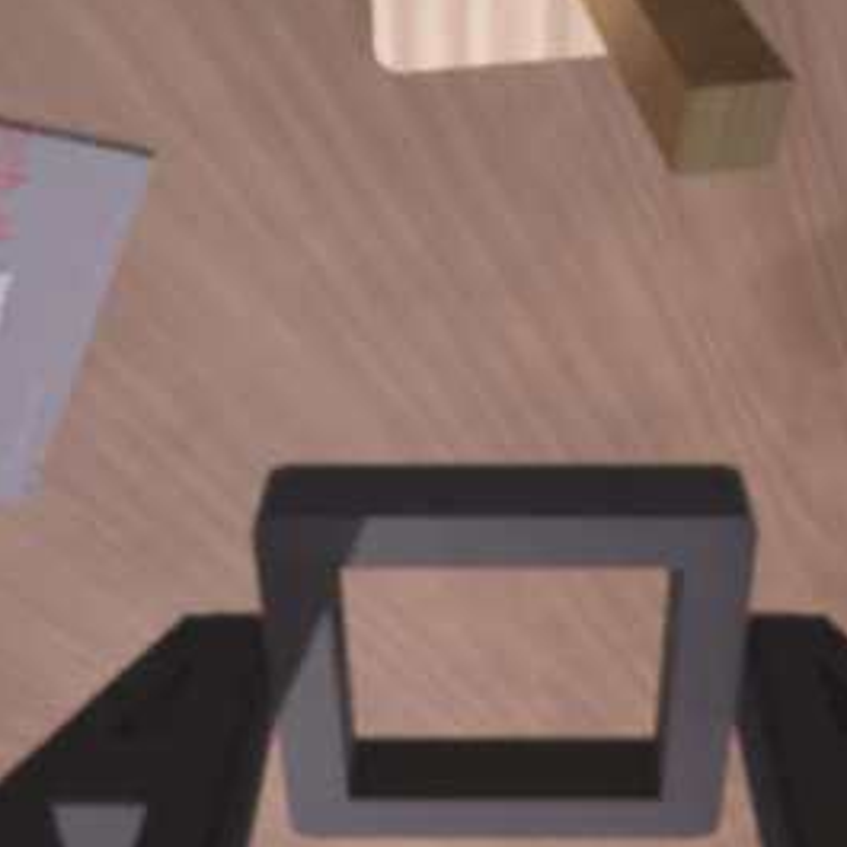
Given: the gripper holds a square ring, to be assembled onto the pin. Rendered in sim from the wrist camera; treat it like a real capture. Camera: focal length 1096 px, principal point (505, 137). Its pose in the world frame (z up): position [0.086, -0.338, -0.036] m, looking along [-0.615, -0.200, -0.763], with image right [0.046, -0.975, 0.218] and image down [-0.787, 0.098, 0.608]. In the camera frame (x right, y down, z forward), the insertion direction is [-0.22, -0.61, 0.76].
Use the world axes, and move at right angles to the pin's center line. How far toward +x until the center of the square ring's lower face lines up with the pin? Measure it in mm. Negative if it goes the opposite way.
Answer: +11.9

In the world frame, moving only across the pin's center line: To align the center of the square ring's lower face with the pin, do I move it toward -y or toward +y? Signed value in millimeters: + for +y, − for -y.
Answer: -27.8

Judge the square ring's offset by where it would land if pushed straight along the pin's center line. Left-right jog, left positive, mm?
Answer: -30.2 mm

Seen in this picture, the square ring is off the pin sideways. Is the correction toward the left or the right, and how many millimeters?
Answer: Toward the right, 30.2 mm

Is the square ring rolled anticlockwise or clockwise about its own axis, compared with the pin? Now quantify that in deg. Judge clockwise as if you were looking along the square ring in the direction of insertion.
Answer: anticlockwise, 1°

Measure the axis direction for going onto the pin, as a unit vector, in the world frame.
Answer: [0.00, 0.00, -1.00]

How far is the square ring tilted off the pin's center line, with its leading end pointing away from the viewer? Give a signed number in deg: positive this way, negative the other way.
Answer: +16

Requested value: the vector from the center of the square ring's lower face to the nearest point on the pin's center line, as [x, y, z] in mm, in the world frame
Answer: [11.9, -27.8, 0.0]

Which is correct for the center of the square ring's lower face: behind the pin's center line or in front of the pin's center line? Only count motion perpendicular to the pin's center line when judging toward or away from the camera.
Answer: behind

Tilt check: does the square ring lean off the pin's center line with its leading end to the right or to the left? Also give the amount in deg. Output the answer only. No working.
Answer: right, 7°

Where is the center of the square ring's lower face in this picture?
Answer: (505, 630)

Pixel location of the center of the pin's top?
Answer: (733, 129)

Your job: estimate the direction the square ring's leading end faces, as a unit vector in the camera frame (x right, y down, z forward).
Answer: [0.00, -0.43, 0.90]

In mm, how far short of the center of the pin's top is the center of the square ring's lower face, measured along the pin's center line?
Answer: 34.4 mm

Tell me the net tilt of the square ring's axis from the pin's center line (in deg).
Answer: 18°
